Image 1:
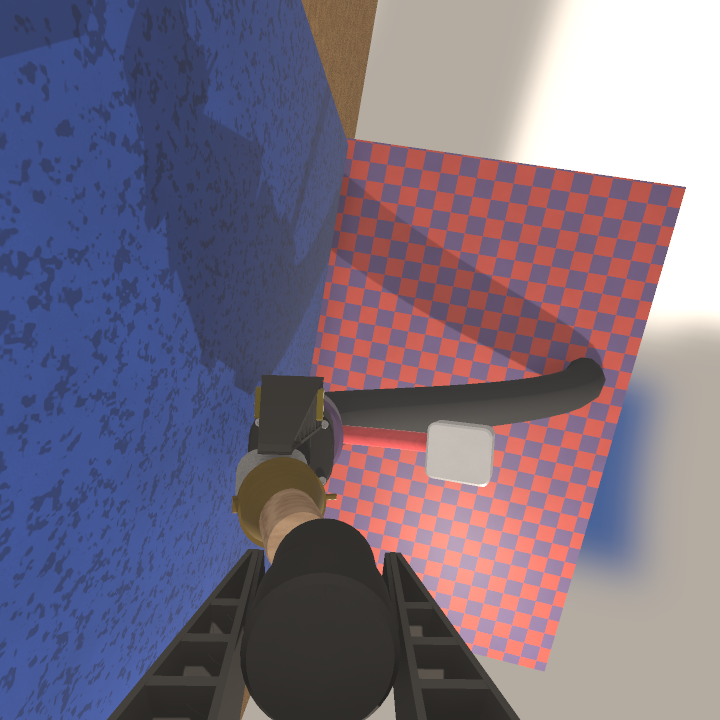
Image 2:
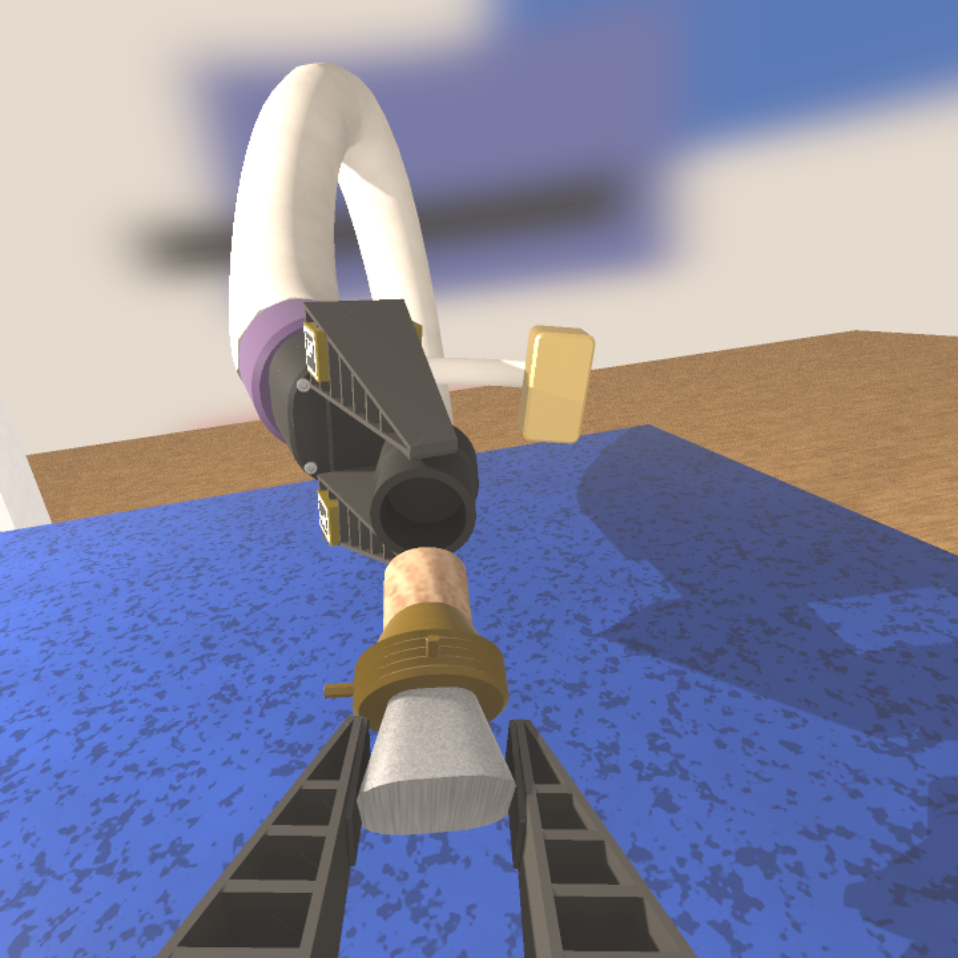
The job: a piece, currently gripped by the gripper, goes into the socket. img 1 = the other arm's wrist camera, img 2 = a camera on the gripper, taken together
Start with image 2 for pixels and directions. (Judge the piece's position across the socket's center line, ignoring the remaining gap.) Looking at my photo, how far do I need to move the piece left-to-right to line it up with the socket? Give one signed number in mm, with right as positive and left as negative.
-2.0 mm

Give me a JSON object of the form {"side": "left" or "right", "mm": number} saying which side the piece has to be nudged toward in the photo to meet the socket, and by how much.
{"side": "left", "mm": 2.0}

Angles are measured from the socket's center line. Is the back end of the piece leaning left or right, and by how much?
Right, 6°

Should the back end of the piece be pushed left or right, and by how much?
Left, 6°

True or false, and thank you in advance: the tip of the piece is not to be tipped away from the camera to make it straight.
False

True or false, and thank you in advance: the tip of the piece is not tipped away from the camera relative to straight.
True

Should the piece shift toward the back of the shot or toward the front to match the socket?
Toward the front
